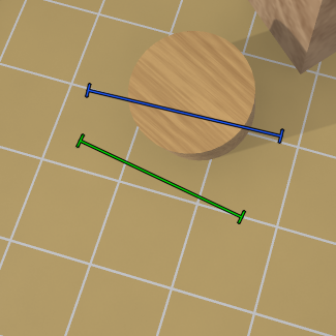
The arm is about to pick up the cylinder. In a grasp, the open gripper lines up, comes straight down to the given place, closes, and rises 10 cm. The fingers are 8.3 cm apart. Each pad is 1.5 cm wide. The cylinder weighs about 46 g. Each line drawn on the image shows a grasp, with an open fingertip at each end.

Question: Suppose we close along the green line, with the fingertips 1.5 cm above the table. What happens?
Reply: The fingers miss it, and close on air.
